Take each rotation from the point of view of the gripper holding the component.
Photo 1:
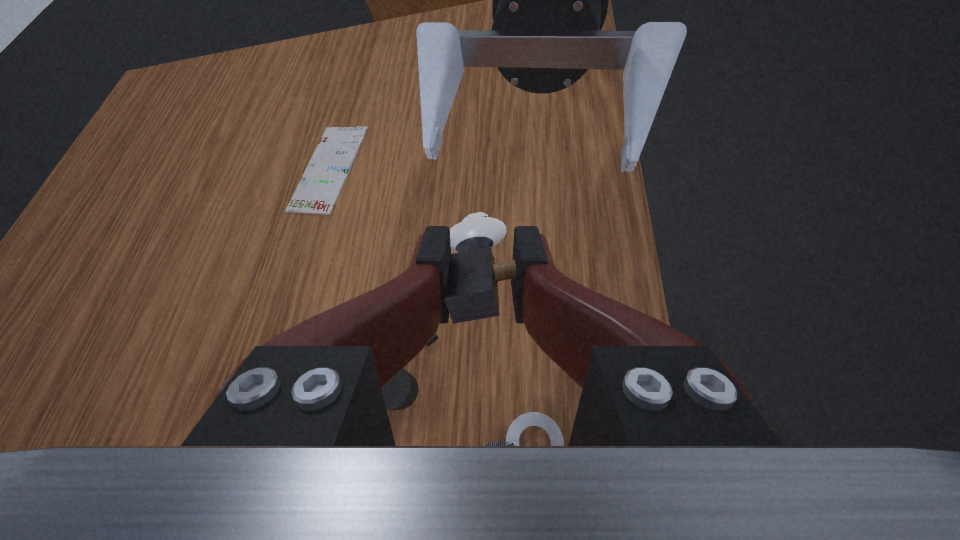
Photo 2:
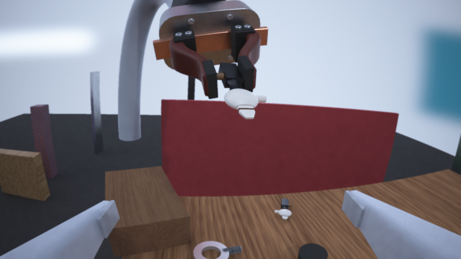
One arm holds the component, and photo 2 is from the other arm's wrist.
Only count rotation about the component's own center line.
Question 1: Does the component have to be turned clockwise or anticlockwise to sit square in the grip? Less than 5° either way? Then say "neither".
clockwise
